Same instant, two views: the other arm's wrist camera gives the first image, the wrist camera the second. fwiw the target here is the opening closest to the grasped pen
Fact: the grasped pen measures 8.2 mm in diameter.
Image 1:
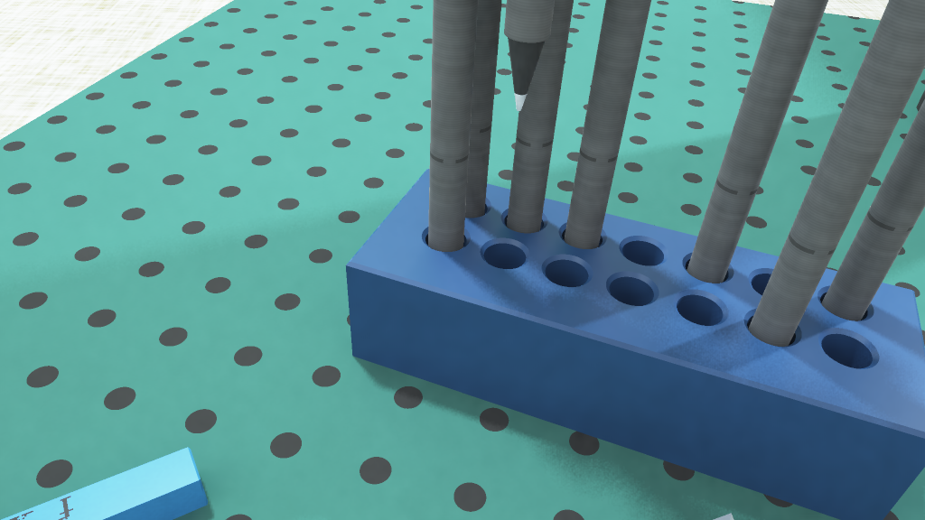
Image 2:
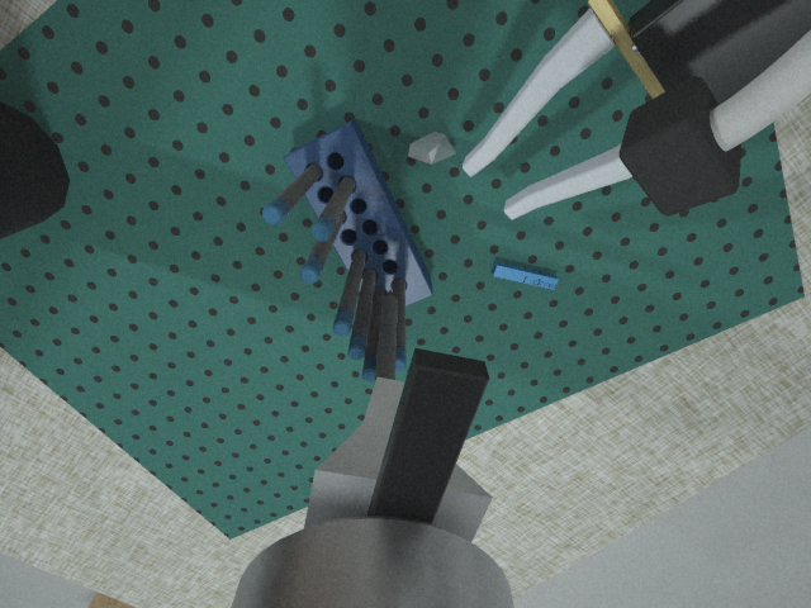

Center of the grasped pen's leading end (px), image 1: [518, 110]
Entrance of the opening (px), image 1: [505, 253]
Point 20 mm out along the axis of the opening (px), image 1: [513, 177]
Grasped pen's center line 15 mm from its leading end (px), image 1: [527, 32]
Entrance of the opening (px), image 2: [389, 267]
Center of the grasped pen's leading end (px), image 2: [390, 290]
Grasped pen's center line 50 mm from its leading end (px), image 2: [387, 335]
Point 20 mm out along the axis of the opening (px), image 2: [388, 279]
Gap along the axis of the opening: 36 mm
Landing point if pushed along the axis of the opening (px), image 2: [391, 266]
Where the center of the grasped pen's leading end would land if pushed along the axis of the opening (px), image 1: [502, 257]
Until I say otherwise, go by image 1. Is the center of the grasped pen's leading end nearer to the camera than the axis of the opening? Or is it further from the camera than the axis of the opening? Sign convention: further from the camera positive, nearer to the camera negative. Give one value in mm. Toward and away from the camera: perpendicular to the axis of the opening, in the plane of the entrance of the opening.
-2
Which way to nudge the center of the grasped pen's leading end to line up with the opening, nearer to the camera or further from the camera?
Further
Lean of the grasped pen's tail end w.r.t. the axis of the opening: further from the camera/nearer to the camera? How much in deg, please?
0 degrees
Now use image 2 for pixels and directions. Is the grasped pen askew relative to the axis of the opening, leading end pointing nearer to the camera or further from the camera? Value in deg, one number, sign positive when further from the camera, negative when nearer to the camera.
0
